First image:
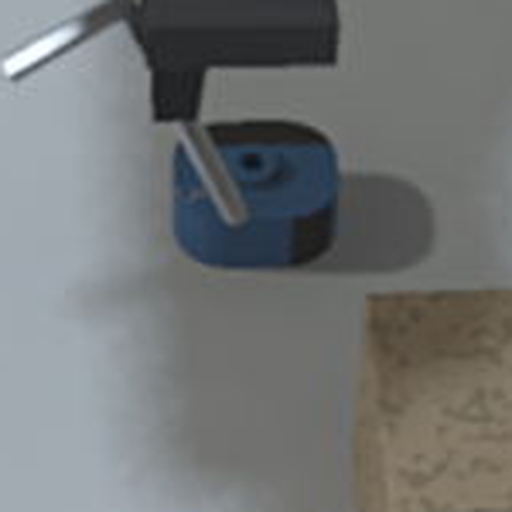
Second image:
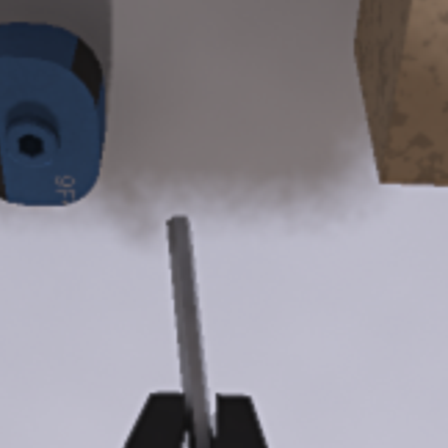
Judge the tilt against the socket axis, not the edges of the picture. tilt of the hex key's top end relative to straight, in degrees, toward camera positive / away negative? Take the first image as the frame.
+9°
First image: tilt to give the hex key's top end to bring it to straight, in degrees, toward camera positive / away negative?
-9°
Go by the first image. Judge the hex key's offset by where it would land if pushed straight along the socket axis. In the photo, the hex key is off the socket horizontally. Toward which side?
The left side
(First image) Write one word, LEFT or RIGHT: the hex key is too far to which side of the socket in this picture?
LEFT
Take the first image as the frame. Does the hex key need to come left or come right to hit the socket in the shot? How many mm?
Right, 2.0 mm
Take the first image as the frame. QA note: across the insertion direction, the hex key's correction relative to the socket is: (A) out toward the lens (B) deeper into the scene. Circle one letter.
B
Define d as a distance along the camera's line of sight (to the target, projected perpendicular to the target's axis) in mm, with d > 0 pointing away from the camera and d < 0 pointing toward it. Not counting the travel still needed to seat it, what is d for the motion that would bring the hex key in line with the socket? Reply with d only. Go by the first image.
20.7
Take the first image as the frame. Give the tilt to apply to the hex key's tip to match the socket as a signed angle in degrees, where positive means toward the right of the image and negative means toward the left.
-18°
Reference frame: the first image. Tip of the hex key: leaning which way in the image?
Right
